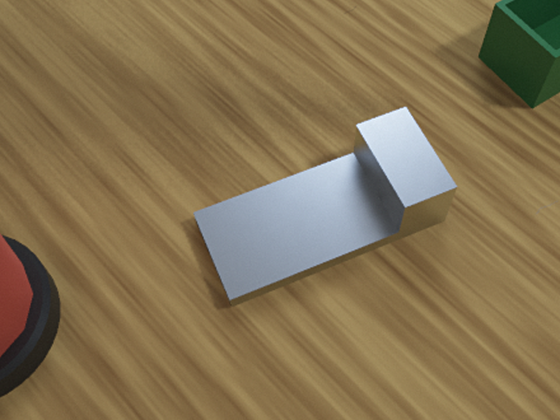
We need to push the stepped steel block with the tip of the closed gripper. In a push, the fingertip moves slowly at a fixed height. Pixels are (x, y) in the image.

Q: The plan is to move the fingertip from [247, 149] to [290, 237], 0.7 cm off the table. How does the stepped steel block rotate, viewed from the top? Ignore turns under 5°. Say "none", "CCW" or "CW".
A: CCW
